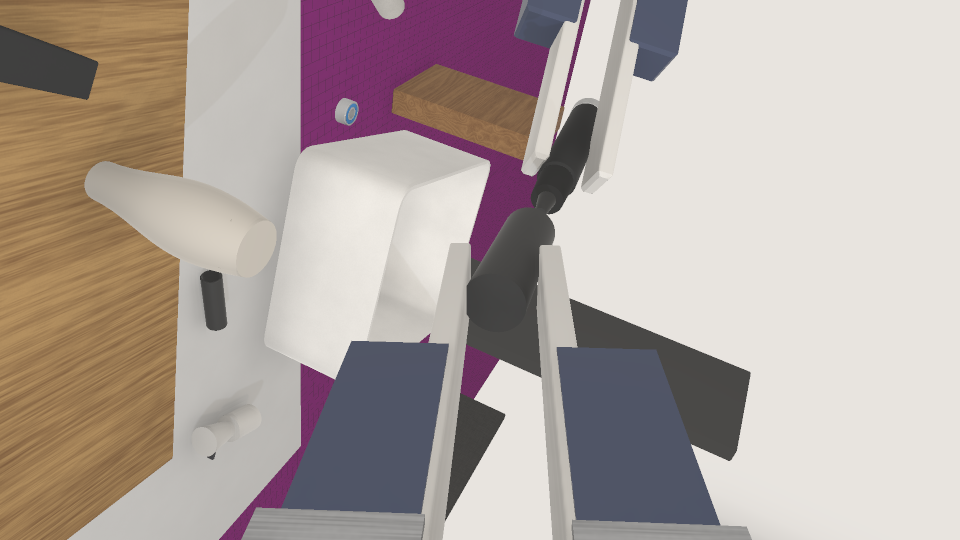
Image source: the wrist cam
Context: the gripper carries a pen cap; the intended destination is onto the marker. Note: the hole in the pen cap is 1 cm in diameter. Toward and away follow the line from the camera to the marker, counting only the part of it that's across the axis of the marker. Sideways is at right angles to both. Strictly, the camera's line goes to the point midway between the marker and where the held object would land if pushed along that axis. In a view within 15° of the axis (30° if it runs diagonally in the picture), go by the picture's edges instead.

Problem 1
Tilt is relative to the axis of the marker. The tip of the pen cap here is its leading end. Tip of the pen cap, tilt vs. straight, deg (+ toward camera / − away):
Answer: -10°
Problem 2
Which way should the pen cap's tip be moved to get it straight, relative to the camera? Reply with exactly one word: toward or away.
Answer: toward
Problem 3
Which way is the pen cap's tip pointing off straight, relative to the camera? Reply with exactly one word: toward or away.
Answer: away
